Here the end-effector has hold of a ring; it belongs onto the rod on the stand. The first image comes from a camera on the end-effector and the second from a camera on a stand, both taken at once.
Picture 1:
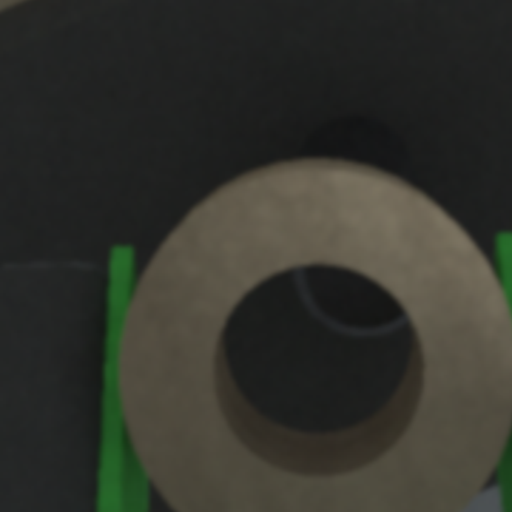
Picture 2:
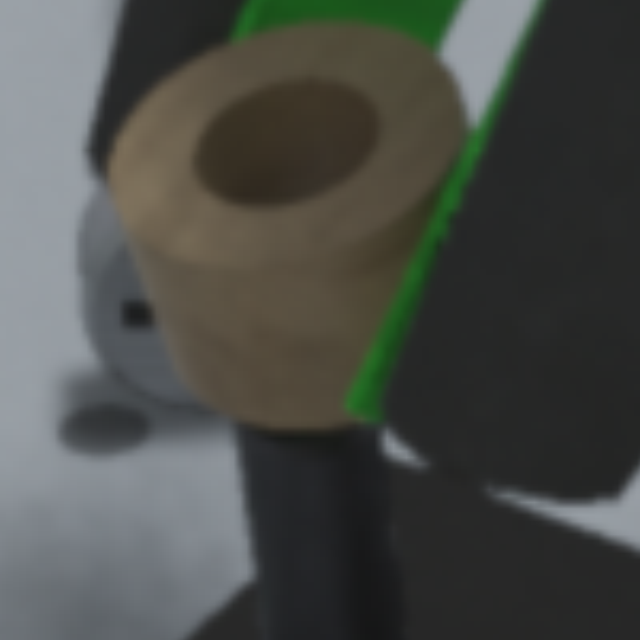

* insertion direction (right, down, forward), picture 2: [0.03, 0.74, 0.67]
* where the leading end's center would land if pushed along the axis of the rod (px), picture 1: x=316, y=298
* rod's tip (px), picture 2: x=305, y=406
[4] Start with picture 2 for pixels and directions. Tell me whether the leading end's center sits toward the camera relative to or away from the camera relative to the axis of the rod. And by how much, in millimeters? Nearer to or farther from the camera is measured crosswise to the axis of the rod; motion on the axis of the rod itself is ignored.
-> toward, 1.5 mm
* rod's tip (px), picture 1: x=364, y=270
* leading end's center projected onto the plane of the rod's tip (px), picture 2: x=357, y=420
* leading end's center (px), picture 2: x=343, y=309
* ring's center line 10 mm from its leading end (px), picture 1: x=318, y=369
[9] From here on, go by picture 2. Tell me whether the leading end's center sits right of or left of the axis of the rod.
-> right
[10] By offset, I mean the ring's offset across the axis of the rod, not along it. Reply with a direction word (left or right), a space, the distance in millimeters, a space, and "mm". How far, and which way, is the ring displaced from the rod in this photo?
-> right 2.3 mm
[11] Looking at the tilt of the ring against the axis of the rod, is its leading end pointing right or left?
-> right
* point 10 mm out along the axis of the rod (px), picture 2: x=281, y=228
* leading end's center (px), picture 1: x=317, y=338
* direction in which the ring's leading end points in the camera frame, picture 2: [0.17, 0.66, 0.73]
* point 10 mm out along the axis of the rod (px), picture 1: x=372, y=333
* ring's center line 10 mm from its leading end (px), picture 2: x=286, y=142
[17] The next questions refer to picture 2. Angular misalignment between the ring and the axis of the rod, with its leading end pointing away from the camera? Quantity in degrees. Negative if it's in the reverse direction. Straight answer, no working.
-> 5
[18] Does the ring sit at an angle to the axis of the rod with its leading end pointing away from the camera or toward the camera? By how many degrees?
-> away, 5°
